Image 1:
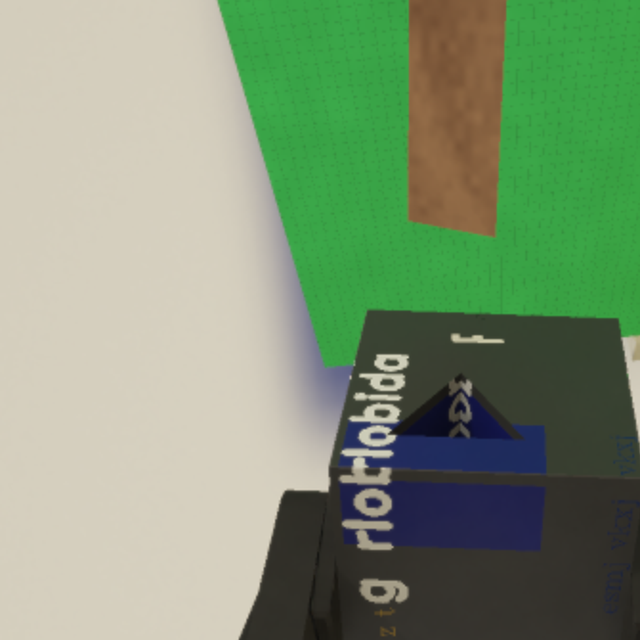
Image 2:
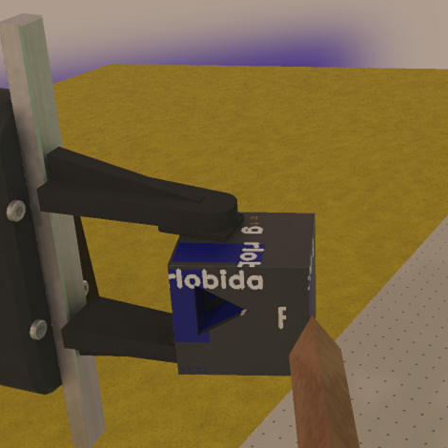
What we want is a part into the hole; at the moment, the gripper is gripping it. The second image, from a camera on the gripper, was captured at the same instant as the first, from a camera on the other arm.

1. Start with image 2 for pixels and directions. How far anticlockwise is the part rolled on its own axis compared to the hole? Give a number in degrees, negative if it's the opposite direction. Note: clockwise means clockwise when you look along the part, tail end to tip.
-27
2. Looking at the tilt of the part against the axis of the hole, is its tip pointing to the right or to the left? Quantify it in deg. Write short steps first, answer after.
Tip at (314, 340)
20 mm back along its center line: (323, 406)
If it were straight, that would be at (307, 405)
The difference has a component of 15.6 px to the right
At about 5.32 px/mm, that's 15.6 / 5.32 = 2.9 mm
Its tail end leans asin(2.9 / 20) = 8° that way, so its tip points to the left
Answer: left, 8 degrees
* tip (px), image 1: (464, 222)
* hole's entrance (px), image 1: (457, 414)
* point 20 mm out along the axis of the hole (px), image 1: (460, 226)
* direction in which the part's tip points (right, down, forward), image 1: [-0.04, 0.87, 0.48]
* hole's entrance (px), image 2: (213, 310)
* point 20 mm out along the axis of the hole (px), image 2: (196, 369)
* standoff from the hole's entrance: 10.4 mm
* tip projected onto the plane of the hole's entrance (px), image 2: (316, 311)
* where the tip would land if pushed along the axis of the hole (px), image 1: (463, 305)
